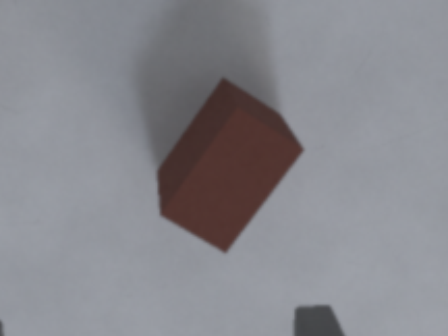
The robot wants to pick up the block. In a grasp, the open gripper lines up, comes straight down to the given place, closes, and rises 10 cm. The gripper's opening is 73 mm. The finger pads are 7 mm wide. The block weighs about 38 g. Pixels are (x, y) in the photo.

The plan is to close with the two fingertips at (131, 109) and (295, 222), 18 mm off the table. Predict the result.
It's held firmly, and lifts cleanly.
